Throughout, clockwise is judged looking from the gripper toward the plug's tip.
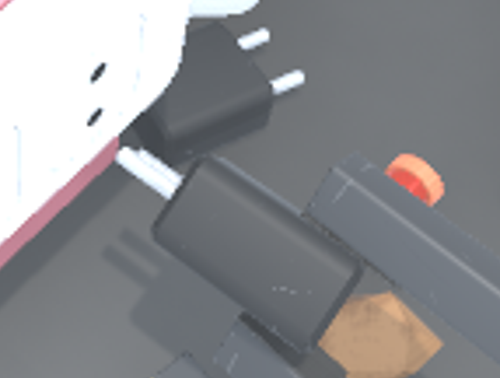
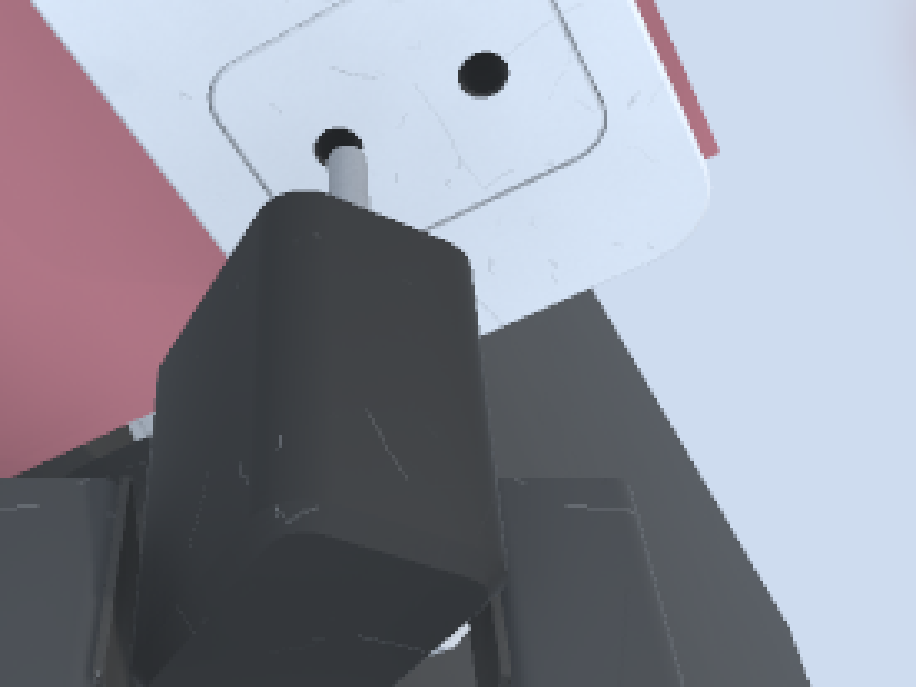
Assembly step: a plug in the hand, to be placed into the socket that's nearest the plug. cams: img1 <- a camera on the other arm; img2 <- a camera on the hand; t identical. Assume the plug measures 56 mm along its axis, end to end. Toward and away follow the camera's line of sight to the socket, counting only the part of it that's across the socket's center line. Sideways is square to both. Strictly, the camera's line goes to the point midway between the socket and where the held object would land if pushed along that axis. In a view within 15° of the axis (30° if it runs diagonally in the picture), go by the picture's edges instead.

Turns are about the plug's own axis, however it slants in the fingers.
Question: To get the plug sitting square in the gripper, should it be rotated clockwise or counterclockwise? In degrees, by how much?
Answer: counterclockwise, 27°

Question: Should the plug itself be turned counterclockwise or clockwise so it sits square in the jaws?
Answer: counterclockwise

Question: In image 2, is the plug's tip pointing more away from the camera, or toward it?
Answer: away
